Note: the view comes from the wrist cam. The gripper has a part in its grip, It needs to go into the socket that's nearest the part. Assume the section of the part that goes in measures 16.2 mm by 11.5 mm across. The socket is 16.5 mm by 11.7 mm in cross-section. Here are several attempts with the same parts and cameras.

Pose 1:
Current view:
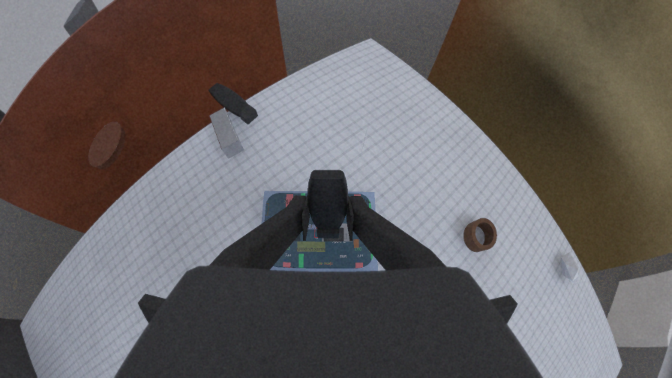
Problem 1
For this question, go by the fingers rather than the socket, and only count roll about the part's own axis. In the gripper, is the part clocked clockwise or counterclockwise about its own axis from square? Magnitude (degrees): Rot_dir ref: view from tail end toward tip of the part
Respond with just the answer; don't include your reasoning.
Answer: 0 degrees
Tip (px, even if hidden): (328, 231)
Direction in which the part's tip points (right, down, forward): [-0.02, 0.47, 0.88]

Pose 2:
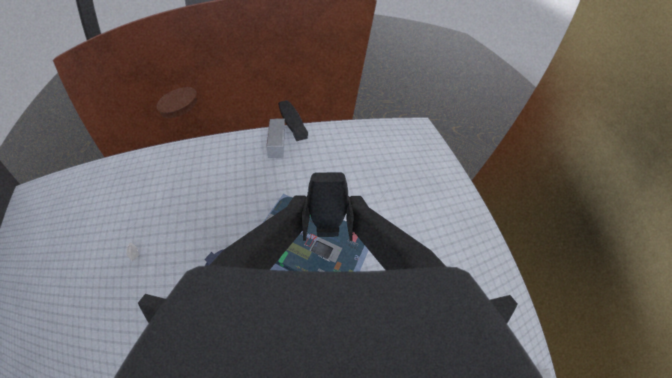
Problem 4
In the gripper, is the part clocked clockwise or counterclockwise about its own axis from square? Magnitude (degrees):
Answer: 2 degrees counterclockwise
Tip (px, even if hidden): (327, 230)
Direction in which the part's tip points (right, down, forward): [-0.03, 0.45, 0.89]
